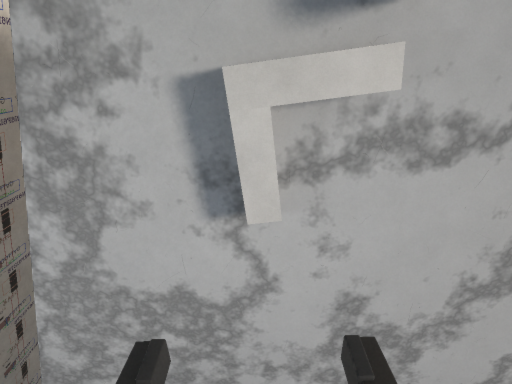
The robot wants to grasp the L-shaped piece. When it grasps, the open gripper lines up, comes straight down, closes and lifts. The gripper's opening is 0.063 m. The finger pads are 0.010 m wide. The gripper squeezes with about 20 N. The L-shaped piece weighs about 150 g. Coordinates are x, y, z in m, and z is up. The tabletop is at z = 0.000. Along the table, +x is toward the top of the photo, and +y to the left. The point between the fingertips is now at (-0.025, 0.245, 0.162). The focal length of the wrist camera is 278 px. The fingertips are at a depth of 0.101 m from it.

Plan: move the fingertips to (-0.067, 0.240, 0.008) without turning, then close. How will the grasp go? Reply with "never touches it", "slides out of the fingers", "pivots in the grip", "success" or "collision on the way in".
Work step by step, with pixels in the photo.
Open fingertips: (227, 224) and (295, 222)
Their height above the table: 0.008 m
Way in: clear.
Between the pads: nothing. They close 0.007 m to the side of it.
Answer: never touches it

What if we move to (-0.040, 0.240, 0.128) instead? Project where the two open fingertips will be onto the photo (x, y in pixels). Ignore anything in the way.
(203, 305) and (329, 303)

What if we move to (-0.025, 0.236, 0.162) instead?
(192, 349) and (365, 346)

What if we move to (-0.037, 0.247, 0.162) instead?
(169, 370) and (333, 367)

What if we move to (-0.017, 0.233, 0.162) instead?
(200, 334) and (379, 330)
